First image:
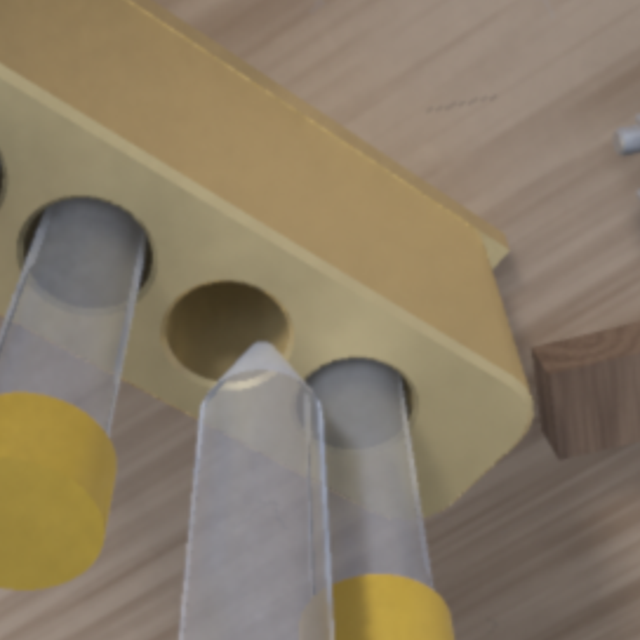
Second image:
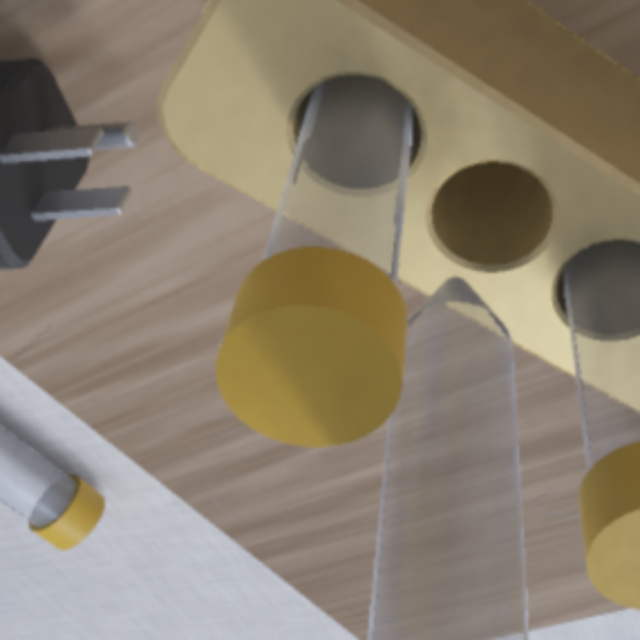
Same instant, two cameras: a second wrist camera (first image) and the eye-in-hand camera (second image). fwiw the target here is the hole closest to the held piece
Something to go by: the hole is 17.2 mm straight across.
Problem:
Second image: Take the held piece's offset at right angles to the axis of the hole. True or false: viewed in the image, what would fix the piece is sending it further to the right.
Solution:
True
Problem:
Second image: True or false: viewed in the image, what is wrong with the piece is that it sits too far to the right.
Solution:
False
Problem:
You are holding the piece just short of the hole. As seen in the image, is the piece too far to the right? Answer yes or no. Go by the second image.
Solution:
No
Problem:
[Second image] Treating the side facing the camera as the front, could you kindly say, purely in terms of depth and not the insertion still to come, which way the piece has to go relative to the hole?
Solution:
Toward the front
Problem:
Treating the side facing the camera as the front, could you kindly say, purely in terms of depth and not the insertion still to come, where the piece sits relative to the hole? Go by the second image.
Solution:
Behind it
